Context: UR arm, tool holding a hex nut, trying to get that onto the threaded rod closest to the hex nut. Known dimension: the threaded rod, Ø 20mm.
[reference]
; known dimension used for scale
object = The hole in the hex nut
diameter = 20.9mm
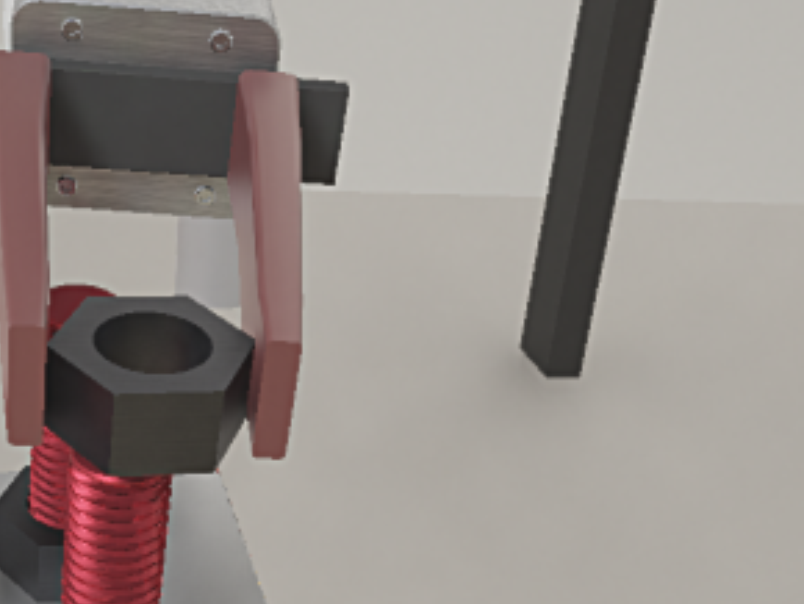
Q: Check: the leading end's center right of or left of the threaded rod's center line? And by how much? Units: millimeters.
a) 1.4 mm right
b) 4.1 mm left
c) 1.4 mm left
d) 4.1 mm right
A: d
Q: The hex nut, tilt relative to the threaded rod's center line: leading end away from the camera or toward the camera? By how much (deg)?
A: Away, 1°
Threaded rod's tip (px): (121, 450)
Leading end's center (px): (146, 424)
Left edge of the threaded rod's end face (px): (72, 446)
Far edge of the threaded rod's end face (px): (123, 424)
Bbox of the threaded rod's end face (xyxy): [72, 424, 170, 478]
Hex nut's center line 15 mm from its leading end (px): (152, 352)
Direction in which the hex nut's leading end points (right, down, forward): [-0.09, 0.76, 0.64]
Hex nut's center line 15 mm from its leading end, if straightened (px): (152, 351)
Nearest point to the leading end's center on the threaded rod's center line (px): (123, 419)
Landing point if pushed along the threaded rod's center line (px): (143, 455)
